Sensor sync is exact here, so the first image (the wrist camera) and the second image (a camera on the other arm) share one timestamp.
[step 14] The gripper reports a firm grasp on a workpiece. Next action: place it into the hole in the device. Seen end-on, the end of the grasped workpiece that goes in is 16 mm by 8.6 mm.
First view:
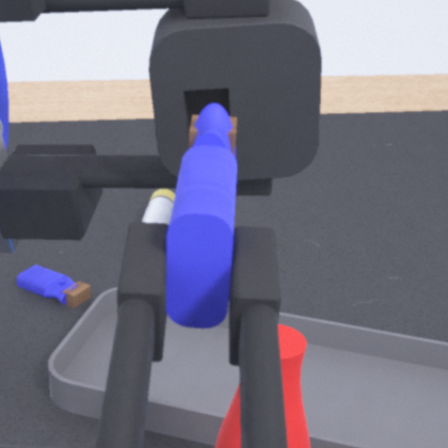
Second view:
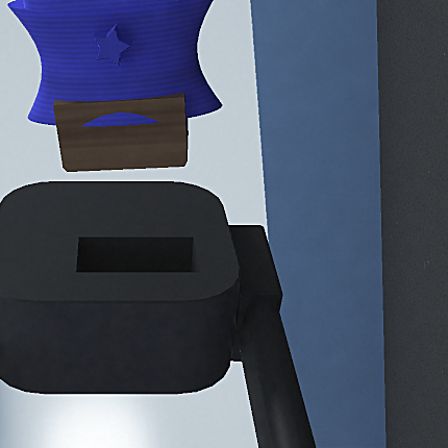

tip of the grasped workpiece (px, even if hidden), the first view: (212, 152)
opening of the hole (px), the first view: (208, 125)
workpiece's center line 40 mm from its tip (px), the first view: (200, 256)
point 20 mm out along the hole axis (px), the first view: (206, 173)
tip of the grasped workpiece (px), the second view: (127, 155)
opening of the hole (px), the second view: (137, 254)
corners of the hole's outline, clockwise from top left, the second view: (78, 237), (193, 237), (200, 272), (76, 272)
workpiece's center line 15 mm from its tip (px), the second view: (116, 42)
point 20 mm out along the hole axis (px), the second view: (140, 120)
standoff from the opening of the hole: 14.6 mm
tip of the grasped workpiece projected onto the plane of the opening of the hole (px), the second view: (126, 249)
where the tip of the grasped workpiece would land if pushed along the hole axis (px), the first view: (213, 119)
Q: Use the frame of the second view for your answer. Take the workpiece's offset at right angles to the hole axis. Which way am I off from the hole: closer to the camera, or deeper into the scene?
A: Deeper into the scene.
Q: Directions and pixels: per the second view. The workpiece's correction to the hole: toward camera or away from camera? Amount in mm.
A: Toward camera, 1.2 mm.
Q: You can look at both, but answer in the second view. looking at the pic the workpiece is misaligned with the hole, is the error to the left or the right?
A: to the left
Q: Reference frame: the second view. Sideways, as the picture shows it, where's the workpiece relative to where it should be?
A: Too far left
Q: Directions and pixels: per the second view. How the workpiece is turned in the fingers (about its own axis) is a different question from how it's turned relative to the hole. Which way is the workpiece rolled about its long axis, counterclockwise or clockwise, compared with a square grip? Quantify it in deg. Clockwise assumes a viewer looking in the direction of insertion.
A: clockwise, 0.1°
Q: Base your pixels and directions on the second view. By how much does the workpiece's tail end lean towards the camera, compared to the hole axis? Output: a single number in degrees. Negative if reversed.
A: 1.9
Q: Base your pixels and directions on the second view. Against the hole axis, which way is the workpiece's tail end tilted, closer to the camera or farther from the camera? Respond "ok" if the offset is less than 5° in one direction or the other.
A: ok
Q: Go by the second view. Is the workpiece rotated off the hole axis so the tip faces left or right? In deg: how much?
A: right, 5.8°
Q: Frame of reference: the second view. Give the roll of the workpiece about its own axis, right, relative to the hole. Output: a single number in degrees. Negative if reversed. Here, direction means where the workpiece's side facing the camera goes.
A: -6.0
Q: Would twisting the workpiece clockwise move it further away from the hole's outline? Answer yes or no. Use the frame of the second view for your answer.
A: Yes
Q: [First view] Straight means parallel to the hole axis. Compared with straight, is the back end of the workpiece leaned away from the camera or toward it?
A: Toward the camera
